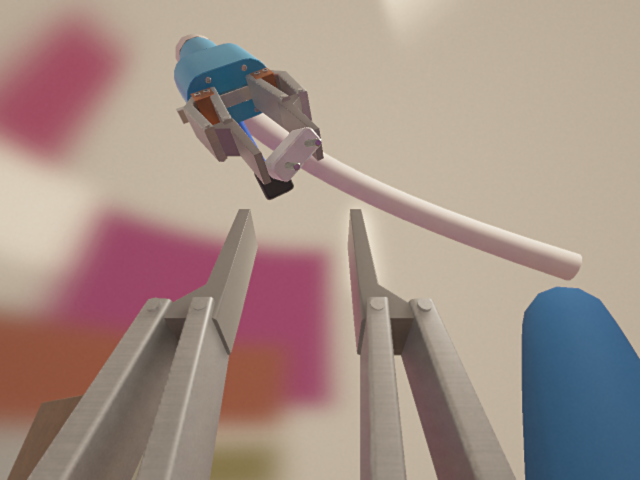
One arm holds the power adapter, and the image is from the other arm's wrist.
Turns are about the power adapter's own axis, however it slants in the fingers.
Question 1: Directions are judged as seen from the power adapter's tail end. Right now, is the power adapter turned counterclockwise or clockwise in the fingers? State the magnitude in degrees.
Clockwise, 24°

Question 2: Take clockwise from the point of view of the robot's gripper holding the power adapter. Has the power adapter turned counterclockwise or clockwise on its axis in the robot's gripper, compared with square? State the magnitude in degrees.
Clockwise, 24°

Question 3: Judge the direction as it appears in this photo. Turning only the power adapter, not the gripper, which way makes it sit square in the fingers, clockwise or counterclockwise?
Clockwise

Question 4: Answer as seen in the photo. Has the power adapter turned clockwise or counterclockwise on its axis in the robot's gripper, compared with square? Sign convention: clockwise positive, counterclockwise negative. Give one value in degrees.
-24
